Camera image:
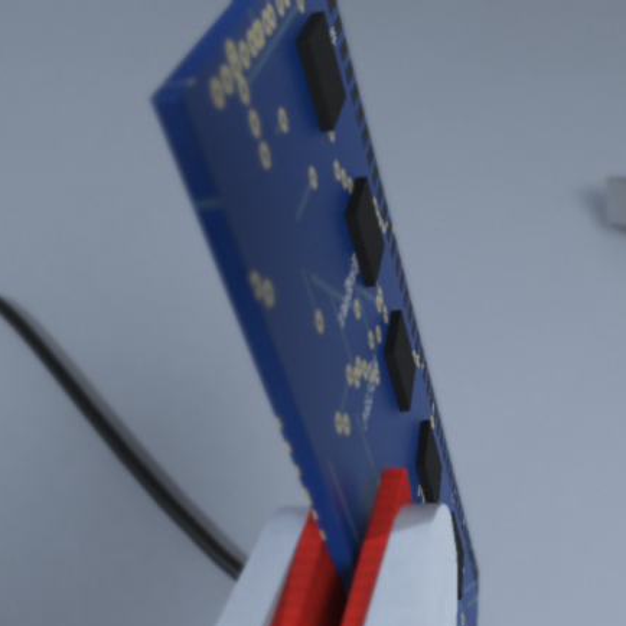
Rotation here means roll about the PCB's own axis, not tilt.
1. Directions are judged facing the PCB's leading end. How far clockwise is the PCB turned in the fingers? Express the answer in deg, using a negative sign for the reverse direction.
+4
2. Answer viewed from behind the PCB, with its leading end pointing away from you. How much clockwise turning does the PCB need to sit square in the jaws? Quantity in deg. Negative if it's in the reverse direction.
+4
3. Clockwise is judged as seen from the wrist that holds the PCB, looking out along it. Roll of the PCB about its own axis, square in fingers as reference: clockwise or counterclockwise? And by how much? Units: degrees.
counterclockwise, 4 deg
